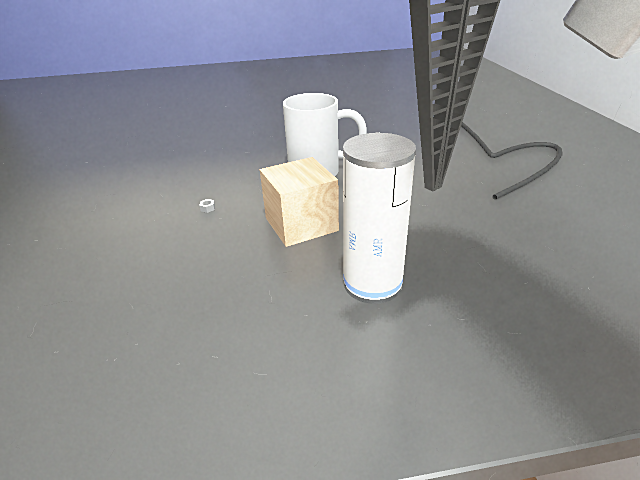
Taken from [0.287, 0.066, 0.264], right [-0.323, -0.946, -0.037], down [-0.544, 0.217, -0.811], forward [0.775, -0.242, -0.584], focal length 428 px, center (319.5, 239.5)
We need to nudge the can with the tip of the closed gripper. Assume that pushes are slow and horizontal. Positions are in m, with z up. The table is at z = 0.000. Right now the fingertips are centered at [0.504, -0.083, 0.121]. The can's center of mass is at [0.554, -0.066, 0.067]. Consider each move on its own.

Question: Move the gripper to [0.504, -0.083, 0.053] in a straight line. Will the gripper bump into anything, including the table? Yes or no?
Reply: No

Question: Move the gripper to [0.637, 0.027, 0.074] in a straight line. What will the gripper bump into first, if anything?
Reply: The can

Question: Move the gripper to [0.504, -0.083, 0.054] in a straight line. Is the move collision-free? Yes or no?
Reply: Yes
